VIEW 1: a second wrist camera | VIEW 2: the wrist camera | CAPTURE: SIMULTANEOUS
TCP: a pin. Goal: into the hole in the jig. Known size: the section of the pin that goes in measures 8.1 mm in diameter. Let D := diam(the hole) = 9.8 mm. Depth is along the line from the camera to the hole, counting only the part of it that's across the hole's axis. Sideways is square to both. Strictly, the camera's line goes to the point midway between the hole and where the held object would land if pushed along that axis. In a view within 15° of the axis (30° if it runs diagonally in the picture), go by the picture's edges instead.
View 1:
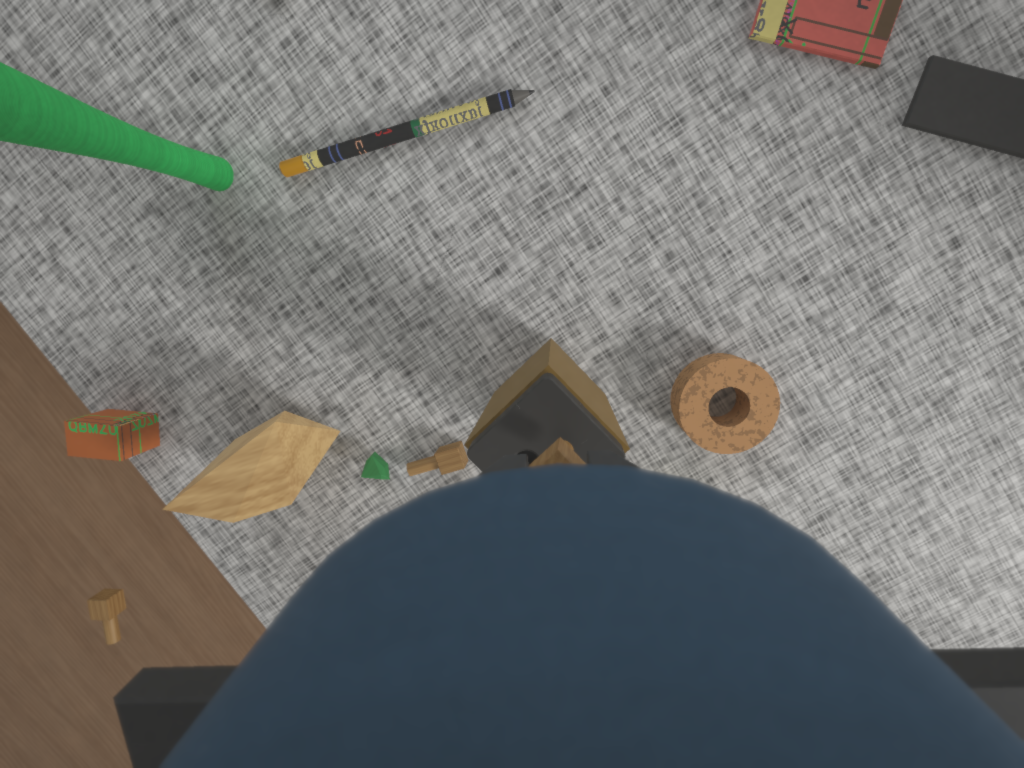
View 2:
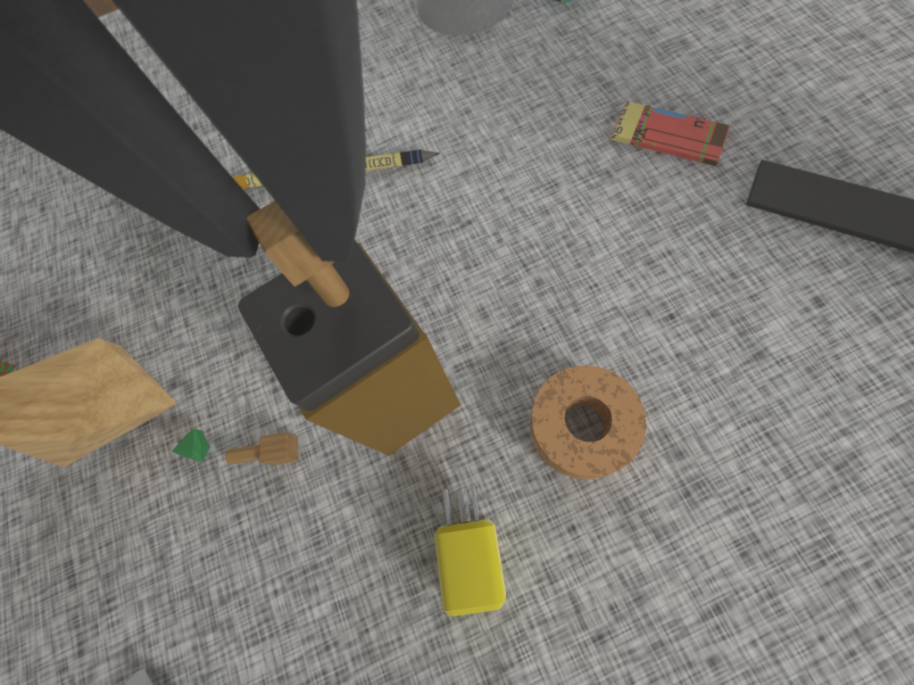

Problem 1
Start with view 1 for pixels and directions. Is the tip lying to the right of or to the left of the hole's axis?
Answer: right

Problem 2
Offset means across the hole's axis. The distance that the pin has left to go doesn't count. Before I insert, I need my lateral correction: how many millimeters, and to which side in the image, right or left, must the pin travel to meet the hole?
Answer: 13 mm, left

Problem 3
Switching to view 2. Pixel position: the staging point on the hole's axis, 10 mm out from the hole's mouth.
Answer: (283, 306)

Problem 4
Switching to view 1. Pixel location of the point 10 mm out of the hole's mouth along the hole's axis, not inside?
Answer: (524, 473)

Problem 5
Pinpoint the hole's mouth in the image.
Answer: (526, 463)

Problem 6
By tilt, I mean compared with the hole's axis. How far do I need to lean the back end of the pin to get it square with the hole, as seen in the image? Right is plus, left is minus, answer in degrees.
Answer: 3°

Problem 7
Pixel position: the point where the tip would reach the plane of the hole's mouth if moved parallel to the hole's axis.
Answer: (561, 445)

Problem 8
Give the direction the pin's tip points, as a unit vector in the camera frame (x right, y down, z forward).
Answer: [0.12, -0.11, 0.99]

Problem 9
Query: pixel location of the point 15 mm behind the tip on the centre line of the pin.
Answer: (560, 462)

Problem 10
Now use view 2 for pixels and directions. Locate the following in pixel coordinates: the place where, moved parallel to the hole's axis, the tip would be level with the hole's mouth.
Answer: (343, 303)

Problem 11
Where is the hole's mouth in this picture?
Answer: (298, 319)

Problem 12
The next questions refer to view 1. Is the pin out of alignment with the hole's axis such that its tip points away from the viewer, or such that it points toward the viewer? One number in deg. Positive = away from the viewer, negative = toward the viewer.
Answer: 4

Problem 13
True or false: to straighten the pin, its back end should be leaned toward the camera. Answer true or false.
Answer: false

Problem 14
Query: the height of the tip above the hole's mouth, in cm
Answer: 0.6 cm

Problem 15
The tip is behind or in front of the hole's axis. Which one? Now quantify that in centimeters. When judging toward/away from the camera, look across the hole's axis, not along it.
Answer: in front, 0.8 cm

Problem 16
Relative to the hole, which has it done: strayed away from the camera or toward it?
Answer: toward

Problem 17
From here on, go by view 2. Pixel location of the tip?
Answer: (336, 294)

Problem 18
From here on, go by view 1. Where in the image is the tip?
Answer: (562, 451)

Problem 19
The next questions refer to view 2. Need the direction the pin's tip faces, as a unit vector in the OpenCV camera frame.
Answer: [0.14, 0.41, 0.90]

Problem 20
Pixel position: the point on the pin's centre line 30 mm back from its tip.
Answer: (288, 231)
